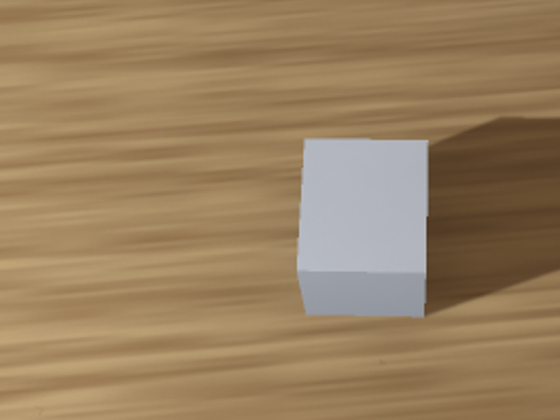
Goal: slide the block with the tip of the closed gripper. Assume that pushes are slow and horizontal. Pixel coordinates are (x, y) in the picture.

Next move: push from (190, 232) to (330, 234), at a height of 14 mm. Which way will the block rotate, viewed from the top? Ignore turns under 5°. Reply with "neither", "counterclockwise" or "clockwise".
neither
